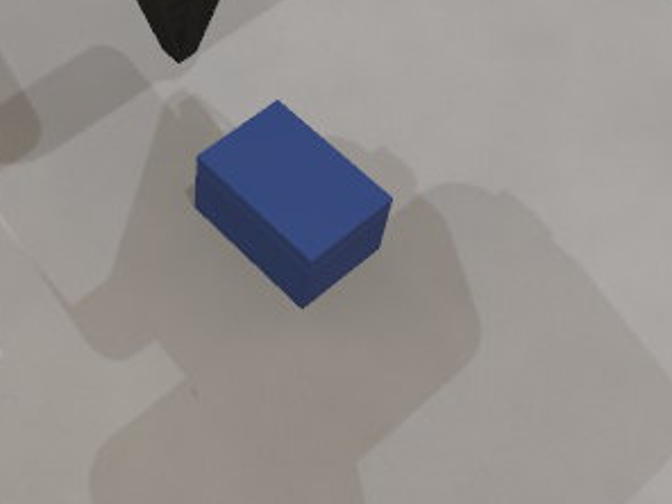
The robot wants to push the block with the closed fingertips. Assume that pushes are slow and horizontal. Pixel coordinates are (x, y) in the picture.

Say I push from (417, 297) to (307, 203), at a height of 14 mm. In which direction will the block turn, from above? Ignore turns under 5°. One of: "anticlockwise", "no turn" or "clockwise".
no turn
